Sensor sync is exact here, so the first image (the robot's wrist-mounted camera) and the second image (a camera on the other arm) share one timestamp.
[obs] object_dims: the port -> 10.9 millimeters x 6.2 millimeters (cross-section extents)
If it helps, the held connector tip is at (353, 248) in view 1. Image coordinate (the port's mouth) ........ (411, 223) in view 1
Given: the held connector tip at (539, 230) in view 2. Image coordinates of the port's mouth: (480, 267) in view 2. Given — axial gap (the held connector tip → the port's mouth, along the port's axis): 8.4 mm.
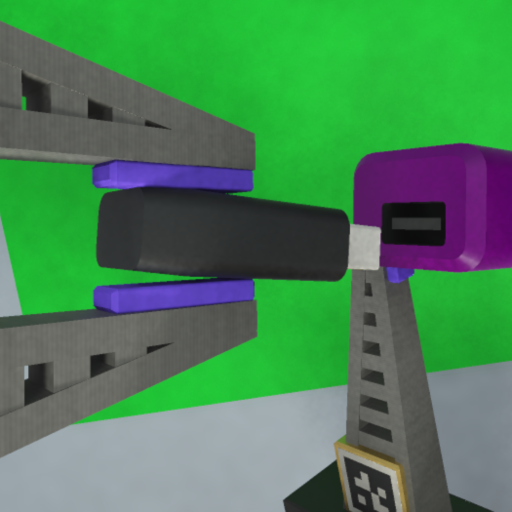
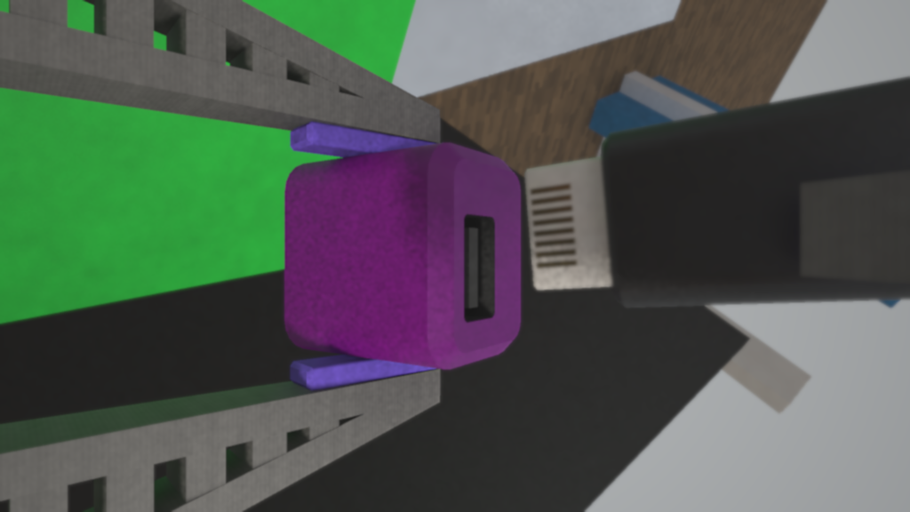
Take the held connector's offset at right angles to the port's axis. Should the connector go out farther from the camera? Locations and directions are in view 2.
Yes

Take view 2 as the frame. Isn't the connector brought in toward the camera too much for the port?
Yes

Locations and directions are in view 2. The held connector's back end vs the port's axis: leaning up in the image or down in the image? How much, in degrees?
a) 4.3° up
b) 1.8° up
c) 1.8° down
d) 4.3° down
a

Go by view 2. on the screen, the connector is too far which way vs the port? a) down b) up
b

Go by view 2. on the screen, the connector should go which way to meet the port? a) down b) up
a

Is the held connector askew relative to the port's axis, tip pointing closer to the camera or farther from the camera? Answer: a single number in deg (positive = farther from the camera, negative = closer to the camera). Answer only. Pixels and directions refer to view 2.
-4.6

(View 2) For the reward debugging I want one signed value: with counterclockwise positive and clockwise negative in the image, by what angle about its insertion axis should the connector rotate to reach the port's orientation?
-1.7°

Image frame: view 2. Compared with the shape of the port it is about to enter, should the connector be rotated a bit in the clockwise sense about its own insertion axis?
Yes

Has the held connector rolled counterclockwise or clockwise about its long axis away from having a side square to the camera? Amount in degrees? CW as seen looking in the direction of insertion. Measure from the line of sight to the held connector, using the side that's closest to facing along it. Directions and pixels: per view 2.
3.1° clockwise

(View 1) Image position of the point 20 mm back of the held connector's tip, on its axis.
(231, 238)

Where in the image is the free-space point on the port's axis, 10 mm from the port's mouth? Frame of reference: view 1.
(366, 223)

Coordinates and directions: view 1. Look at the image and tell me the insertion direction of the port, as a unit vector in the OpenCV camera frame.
[0.77, 0.00, 0.64]

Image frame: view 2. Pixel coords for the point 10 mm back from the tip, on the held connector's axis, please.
(657, 217)

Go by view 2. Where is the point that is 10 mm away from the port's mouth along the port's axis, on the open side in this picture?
(571, 269)

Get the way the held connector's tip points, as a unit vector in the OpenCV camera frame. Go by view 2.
[-0.87, 0.08, 0.49]

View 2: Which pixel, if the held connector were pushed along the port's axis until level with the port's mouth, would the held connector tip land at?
(461, 232)

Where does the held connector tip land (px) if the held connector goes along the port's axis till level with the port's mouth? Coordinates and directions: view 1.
(391, 247)

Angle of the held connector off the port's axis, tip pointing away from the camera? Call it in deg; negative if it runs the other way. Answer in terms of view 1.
-4.2

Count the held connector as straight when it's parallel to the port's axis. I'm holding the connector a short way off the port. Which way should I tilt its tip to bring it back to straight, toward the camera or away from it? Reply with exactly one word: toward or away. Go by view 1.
away
